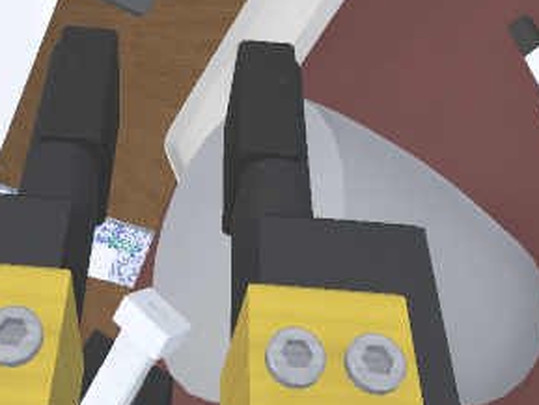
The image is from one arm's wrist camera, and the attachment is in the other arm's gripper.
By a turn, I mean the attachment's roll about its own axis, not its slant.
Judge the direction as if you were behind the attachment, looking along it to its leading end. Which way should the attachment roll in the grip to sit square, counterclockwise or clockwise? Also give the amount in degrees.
clockwise, 17°

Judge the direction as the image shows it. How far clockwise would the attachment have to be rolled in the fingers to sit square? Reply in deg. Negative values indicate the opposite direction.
-17

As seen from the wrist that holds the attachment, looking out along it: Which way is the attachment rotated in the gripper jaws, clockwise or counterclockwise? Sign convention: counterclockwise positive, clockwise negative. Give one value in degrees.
+17

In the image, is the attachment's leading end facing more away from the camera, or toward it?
toward
